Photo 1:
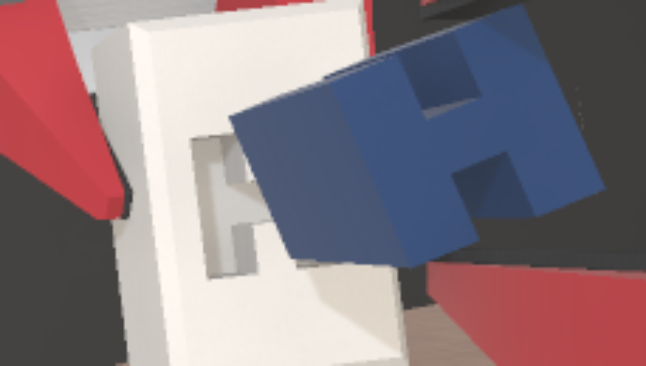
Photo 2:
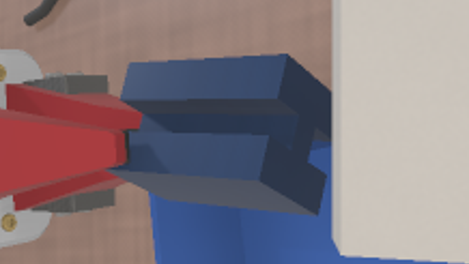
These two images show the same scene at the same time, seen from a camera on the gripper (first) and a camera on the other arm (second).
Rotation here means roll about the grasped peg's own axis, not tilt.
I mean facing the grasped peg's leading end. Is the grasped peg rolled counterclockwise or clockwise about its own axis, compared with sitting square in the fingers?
Clockwise
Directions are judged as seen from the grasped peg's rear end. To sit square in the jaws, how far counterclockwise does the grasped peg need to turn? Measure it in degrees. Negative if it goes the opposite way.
-22
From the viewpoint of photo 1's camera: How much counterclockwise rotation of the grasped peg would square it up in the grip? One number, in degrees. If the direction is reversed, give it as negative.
-22
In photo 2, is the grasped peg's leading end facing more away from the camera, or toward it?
Toward
